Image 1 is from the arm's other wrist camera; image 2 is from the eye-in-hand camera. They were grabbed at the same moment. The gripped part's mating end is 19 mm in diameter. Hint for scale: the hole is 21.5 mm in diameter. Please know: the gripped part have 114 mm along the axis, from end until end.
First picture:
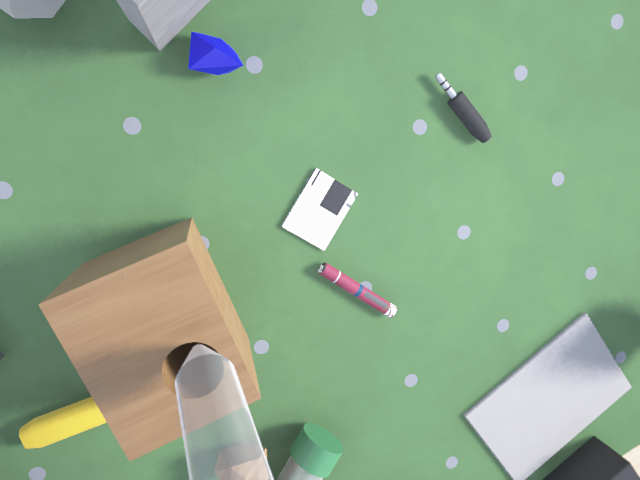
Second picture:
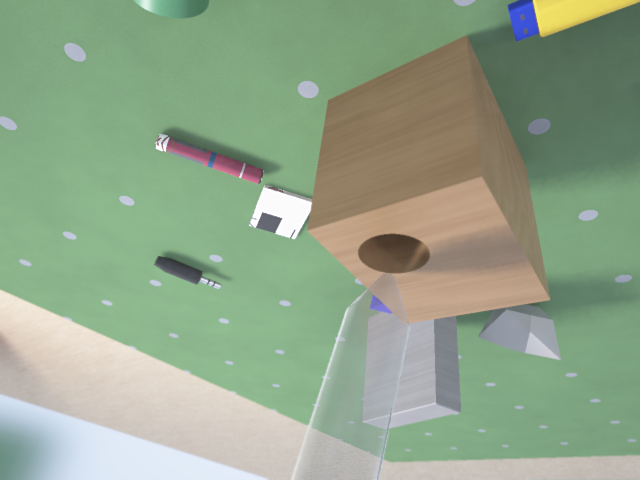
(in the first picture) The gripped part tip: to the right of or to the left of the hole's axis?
right
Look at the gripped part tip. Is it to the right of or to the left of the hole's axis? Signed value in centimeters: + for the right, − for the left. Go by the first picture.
+0.14
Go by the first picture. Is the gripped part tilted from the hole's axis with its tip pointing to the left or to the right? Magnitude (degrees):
9.4° left
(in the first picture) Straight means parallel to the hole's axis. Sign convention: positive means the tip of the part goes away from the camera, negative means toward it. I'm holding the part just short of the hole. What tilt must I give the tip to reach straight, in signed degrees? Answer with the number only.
9.8
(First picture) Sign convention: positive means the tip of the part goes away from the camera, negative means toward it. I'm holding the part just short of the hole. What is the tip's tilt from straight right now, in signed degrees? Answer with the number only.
-9.8
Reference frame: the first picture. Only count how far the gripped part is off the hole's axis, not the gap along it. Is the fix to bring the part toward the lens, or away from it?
Away from the lens, 9.0 mm.
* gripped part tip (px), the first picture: [198, 350]
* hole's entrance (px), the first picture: [193, 370]
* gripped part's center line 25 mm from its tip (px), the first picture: [210, 395]
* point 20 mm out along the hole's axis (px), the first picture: [191, 398]
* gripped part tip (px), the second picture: [388, 278]
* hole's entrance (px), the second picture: [393, 254]
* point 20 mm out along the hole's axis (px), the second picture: [391, 314]
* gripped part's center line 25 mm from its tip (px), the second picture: [370, 344]
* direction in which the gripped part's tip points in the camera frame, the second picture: [0.30, -0.68, 0.67]
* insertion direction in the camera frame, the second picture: [0.12, -0.81, 0.58]
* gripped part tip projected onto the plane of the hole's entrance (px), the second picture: [388, 270]
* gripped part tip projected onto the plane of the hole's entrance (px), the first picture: [198, 346]
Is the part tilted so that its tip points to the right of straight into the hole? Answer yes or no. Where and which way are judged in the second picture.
yes
